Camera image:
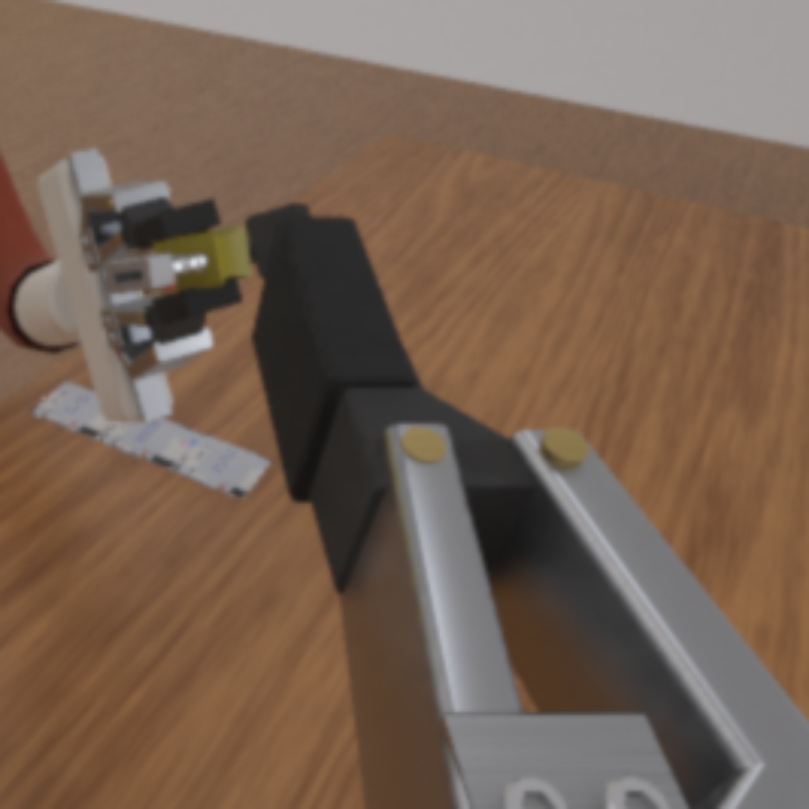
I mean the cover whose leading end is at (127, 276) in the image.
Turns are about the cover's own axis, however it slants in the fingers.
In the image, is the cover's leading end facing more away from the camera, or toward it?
Toward

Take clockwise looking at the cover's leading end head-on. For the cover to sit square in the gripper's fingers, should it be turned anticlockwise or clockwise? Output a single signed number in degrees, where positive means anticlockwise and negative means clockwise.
7

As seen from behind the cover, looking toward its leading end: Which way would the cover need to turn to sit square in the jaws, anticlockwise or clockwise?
Clockwise
